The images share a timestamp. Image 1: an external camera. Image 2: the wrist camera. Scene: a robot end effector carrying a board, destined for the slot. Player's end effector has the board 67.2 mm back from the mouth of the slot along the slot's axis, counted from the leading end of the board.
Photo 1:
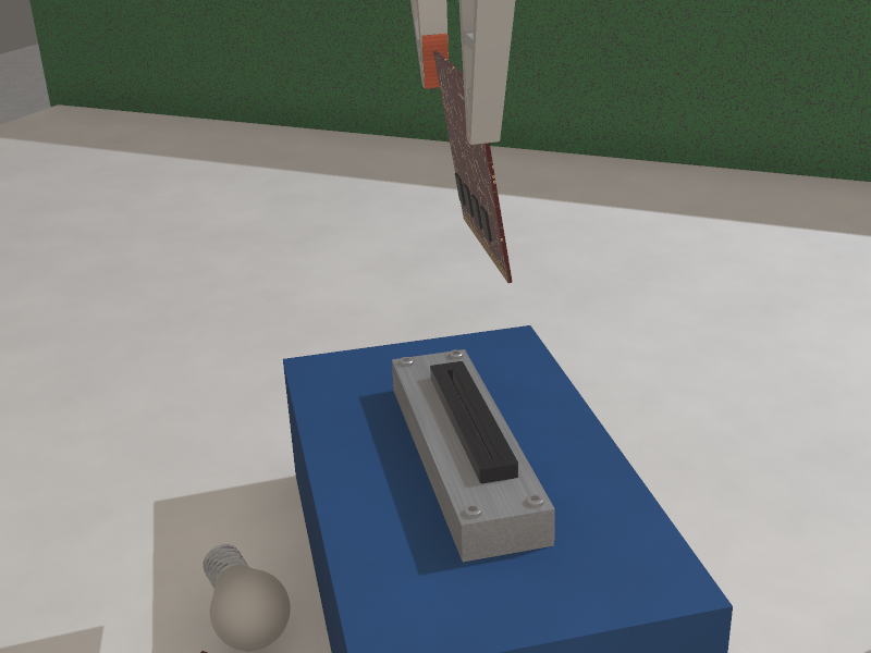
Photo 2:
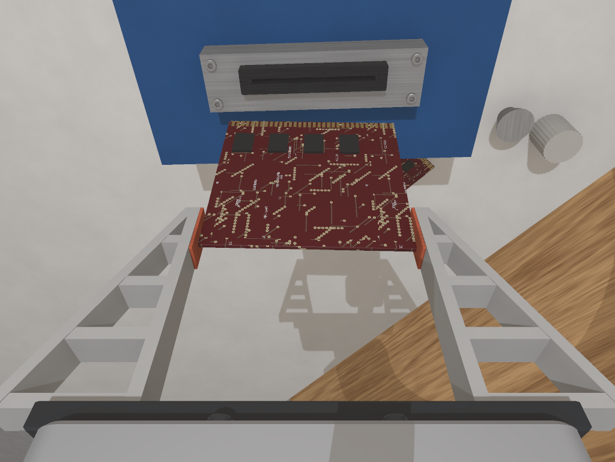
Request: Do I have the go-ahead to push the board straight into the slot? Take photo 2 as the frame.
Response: No. Swing the board's back end 8° to the near side, pivoting on its leading end. Move the board 1 mm right and 8 mm to the far side. Then slide it straight in.
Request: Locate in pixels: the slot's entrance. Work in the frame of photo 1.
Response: (470, 410)
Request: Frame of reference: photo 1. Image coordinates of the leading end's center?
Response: (486, 248)
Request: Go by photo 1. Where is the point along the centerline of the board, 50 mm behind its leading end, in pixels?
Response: (463, 117)
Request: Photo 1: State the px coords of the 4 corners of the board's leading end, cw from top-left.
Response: (464, 220), (468, 219), (511, 281), (507, 282)
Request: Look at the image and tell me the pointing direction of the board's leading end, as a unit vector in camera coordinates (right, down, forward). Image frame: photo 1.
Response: [0.18, 0.88, 0.43]
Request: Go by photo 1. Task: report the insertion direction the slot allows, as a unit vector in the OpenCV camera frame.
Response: [0.03, 0.90, 0.44]
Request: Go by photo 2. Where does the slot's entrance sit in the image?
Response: (313, 80)
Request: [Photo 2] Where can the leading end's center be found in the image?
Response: (311, 123)
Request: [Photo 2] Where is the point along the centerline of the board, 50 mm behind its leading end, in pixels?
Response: (308, 208)
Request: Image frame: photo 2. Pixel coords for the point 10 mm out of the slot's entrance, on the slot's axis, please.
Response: (313, 87)
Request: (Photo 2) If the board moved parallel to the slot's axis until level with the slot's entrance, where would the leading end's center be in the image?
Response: (310, 66)
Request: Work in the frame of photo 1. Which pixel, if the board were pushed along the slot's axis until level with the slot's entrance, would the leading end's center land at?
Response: (488, 406)
